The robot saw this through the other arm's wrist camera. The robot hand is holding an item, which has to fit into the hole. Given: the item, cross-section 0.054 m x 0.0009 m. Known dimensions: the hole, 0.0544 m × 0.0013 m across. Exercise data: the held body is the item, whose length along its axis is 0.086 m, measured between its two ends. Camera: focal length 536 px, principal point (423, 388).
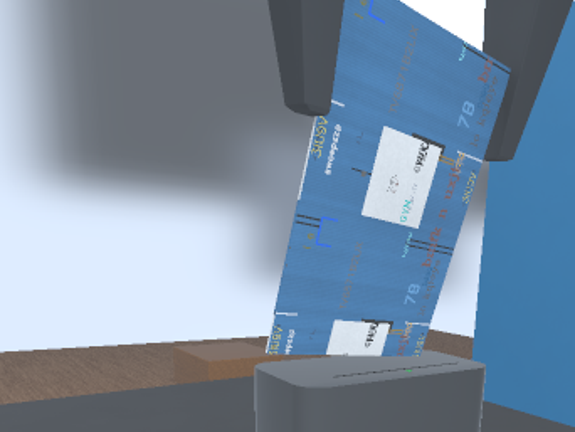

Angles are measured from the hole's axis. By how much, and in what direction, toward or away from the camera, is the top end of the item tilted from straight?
8.4° toward the camera

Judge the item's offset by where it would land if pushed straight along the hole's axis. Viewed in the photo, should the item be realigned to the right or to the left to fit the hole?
Right

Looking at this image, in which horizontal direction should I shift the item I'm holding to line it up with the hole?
To the right.

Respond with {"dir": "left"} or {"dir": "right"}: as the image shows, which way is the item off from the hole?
{"dir": "left"}

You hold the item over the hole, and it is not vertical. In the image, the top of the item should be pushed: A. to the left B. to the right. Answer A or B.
A

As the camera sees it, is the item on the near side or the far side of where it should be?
the near side

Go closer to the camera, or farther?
Farther.
